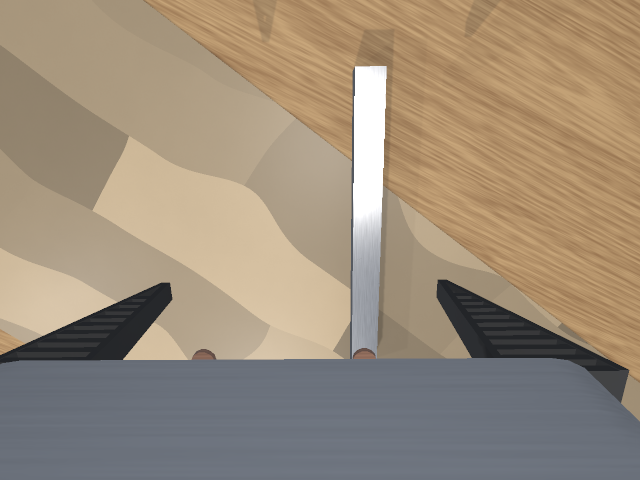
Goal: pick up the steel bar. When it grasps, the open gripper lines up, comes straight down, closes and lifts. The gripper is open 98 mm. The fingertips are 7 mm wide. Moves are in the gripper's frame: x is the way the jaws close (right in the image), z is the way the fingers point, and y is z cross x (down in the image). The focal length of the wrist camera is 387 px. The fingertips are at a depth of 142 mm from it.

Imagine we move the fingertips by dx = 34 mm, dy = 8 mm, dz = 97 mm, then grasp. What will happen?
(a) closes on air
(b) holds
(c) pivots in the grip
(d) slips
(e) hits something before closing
b

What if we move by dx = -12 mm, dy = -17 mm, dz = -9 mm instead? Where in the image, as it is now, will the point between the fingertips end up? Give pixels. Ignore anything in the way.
(262, 255)

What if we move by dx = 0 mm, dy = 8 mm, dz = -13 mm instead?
(301, 326)
